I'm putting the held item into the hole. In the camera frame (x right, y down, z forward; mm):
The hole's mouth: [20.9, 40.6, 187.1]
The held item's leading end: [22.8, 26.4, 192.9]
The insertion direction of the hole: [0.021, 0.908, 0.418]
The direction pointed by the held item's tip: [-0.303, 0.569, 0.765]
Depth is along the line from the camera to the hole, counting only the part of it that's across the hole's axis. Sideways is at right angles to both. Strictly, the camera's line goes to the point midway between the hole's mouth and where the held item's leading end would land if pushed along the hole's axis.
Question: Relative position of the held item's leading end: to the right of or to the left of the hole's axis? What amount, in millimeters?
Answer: Right, 0.6 mm
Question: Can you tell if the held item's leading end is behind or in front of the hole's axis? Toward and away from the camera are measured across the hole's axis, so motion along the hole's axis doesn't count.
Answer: Behind
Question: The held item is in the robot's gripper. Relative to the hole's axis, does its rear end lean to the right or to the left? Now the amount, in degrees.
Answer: Right, 22 deg
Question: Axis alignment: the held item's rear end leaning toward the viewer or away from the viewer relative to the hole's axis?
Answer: Toward
